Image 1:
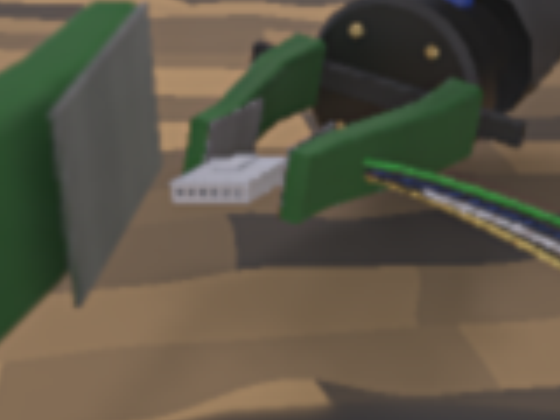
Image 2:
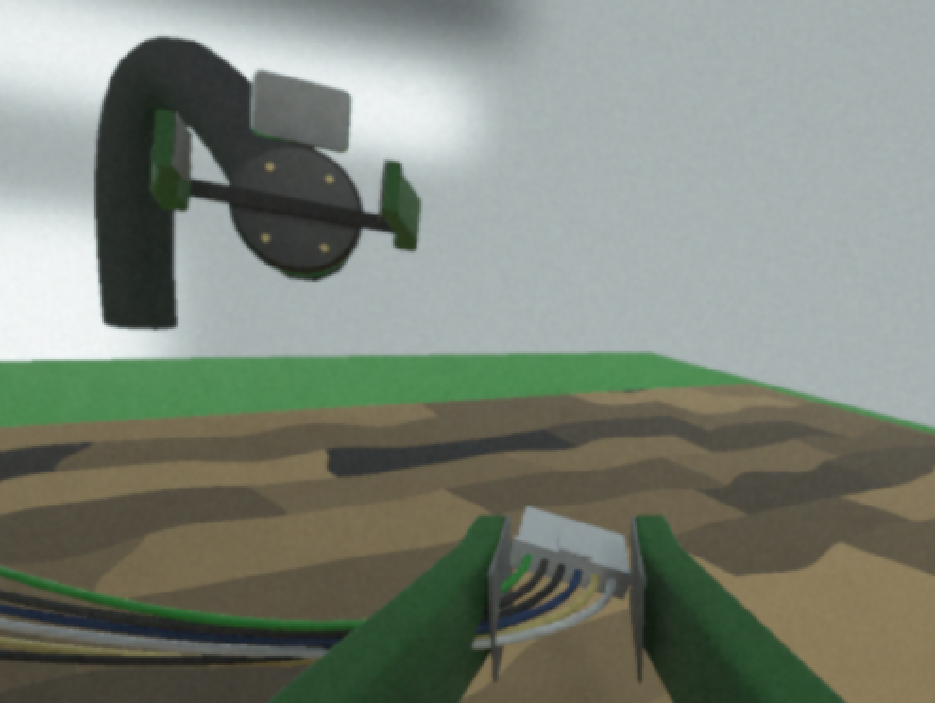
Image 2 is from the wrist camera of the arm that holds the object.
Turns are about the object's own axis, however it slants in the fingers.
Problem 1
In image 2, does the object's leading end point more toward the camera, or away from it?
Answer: Away

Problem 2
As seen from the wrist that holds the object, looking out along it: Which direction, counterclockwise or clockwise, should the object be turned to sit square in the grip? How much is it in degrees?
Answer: Counterclockwise, 18 degrees

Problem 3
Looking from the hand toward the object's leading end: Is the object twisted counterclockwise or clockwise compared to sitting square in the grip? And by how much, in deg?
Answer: Clockwise, 18 degrees

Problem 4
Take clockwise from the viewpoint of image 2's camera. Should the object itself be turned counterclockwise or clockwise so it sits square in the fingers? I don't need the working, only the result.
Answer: Counterclockwise

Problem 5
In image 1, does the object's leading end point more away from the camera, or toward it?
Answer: Toward
